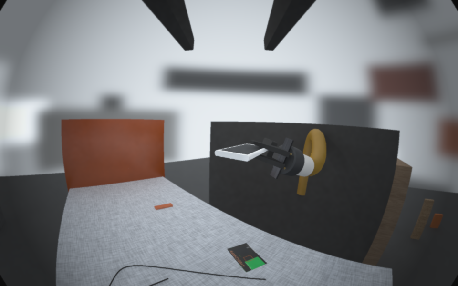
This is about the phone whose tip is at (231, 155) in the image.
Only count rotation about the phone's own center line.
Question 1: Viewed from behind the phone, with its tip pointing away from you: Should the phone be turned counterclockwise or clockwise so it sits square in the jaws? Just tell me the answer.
Counterclockwise
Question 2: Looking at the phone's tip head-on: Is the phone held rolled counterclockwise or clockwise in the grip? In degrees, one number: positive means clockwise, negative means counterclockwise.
-15
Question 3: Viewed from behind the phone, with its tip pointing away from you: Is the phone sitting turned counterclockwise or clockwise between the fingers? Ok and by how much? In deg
Clockwise, 15°
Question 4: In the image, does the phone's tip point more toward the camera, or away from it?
Toward
